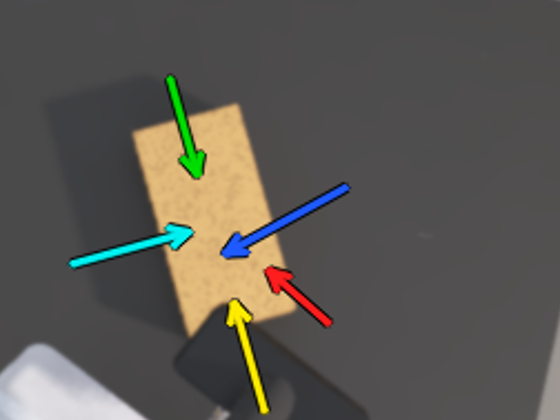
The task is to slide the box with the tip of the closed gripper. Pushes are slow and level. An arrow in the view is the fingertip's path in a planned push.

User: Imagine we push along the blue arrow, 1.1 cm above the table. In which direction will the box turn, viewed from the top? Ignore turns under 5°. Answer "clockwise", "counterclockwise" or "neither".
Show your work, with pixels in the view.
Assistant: The push goes from [345, 187] to [226, 253].
In the view, it goes mostly left.
The center of mass is at [213, 223].
The push's line passes below the center of mass.
Pushing left, below the center of mass, turns it clockwise.
Answer: clockwise
